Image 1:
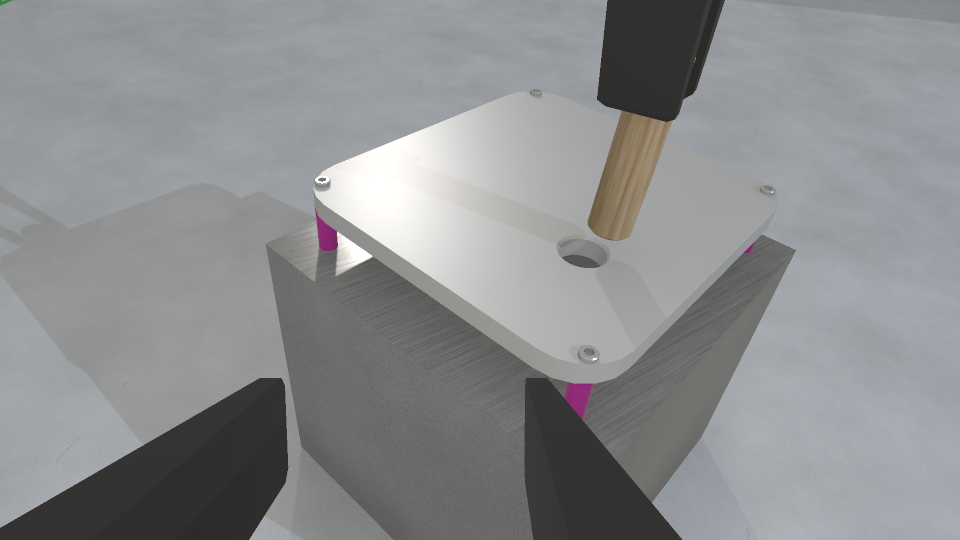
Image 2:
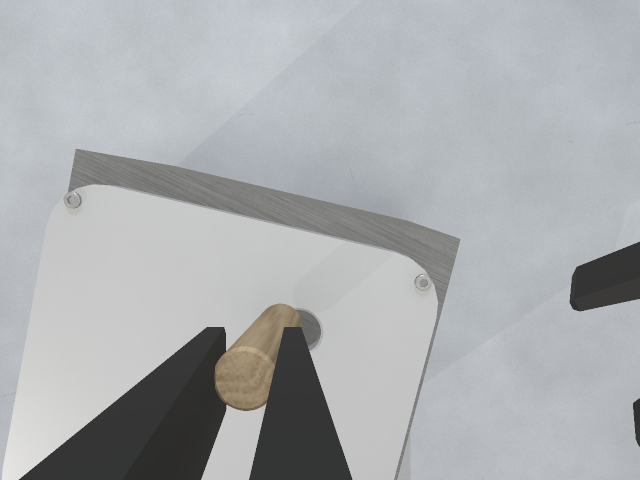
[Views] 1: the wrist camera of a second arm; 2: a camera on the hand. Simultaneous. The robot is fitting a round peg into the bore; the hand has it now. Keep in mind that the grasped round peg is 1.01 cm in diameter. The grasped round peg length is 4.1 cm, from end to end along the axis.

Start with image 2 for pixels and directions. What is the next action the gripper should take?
Tilt the round peg's tail end 3° to the right and 2° further from the camera, pivoting on its tip. Shift the round peg 0.0046 m to the right and 0.0024 m further from the camera. Then guide it straight in.
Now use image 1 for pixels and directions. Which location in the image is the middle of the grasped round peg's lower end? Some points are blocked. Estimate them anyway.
(608, 228)
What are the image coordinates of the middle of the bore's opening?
(583, 251)
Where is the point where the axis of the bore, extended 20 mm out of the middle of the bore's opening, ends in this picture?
(601, 175)
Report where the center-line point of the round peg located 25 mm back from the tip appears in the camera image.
(642, 127)
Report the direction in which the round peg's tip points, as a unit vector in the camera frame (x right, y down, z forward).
[-0.15, 0.77, 0.62]
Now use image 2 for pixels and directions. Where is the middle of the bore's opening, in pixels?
(298, 332)
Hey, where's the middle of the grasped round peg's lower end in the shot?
(281, 324)
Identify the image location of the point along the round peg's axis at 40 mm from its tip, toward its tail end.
(246, 377)
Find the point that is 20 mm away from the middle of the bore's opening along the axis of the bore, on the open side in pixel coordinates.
(292, 359)
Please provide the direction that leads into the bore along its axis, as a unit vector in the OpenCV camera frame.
[0.02, -0.09, 1.00]
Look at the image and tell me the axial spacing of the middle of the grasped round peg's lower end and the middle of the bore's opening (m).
0.0056 m
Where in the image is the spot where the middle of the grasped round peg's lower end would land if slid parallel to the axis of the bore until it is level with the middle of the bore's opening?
(283, 318)
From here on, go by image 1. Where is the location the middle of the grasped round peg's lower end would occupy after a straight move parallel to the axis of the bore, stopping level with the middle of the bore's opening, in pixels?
(603, 248)
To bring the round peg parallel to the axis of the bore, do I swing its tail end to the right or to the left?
left
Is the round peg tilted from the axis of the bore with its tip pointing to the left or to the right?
left
